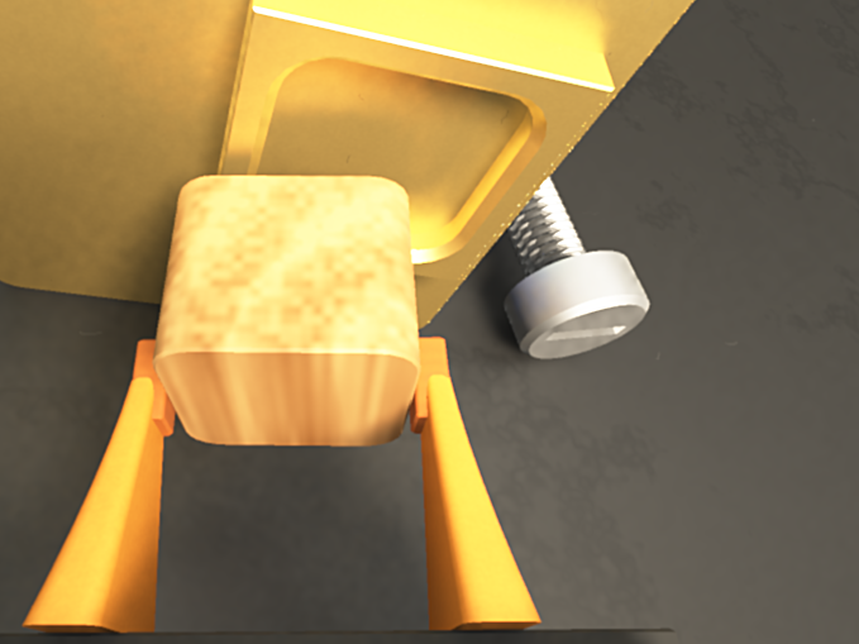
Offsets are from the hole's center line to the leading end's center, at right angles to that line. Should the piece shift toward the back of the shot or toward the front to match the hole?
Toward the front
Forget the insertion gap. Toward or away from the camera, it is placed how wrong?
Too far away from the camera
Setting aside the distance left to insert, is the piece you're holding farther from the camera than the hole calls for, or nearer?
Farther
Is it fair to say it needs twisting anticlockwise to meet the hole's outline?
No
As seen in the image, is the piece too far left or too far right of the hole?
Too far left
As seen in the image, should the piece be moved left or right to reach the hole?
Right
